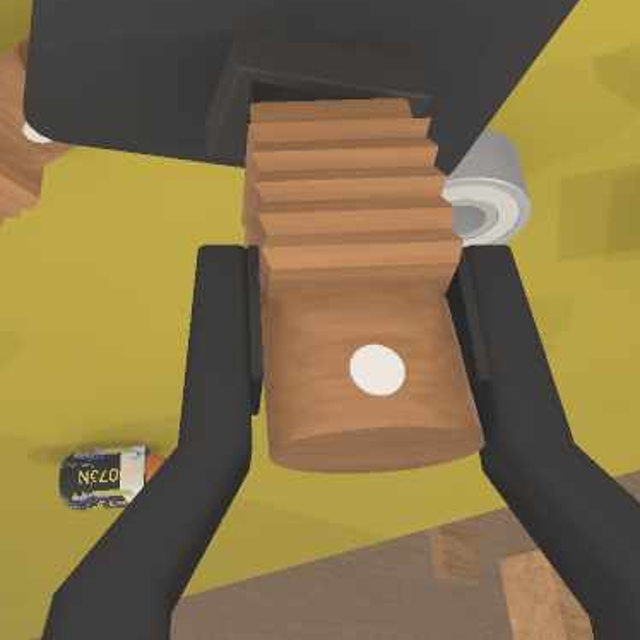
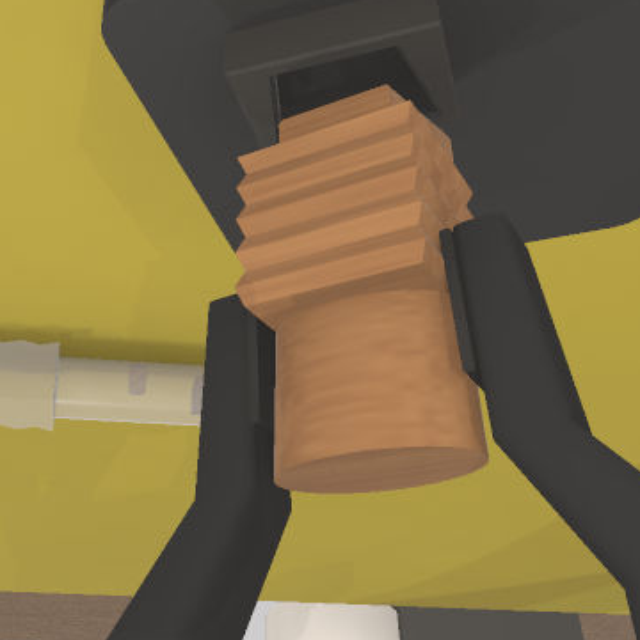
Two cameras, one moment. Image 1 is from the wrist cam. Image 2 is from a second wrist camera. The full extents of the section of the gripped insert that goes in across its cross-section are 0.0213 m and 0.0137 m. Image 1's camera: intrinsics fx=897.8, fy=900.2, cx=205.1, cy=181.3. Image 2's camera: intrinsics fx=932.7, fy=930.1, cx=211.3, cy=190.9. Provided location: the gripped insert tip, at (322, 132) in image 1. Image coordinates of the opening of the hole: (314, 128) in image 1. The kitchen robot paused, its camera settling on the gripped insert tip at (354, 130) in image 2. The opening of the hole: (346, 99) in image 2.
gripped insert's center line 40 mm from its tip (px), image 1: (368, 401)
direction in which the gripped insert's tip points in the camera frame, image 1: [-0.05, -0.79, 0.61]
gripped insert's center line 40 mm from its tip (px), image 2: (373, 419)
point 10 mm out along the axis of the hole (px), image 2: (353, 158)
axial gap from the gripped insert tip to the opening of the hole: 3 mm
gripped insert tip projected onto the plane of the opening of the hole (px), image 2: (352, 113)
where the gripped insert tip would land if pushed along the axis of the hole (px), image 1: (320, 116)

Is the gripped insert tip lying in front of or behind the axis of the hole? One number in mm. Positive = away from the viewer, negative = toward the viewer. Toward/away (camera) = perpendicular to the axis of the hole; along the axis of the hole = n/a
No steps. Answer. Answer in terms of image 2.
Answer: 3

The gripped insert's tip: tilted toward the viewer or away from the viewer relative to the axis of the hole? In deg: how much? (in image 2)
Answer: toward, 1.8°

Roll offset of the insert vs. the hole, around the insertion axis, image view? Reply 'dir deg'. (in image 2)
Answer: ccw 12.2

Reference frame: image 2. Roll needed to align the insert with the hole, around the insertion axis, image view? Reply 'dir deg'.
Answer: cw 12.2

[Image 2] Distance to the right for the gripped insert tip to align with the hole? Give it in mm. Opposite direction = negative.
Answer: -1
